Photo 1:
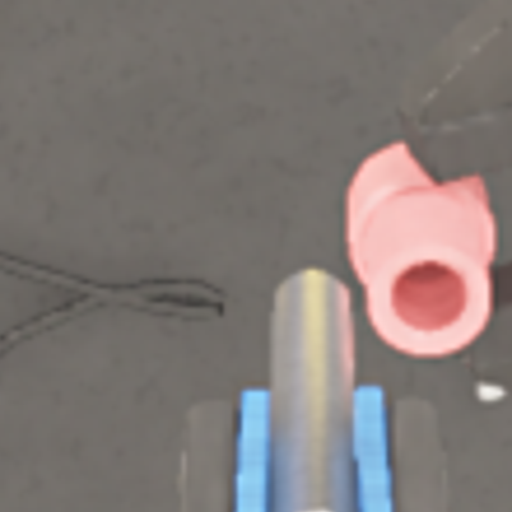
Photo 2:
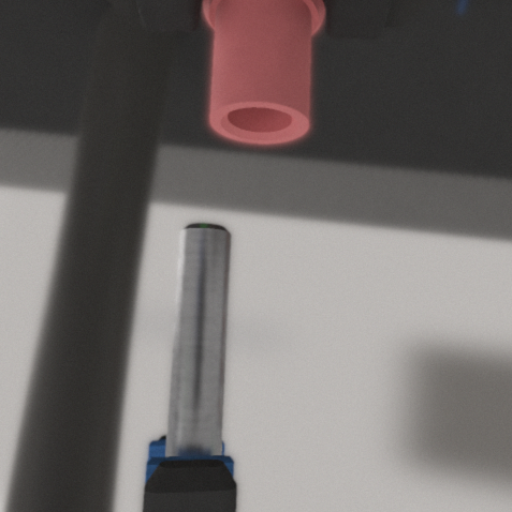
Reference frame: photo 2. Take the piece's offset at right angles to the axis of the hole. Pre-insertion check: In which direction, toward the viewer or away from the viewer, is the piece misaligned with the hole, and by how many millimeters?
Away from the viewer, 10 mm
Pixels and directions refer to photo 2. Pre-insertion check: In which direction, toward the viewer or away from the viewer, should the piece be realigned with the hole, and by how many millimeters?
Toward the viewer, 10 mm
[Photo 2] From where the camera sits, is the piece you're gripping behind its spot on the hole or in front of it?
Behind
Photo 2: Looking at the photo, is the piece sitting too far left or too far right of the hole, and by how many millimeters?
Too far left, 6 mm
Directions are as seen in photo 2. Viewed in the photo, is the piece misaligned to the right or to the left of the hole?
Left
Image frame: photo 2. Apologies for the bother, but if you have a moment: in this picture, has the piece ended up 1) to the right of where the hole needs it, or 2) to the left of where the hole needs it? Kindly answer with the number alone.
2
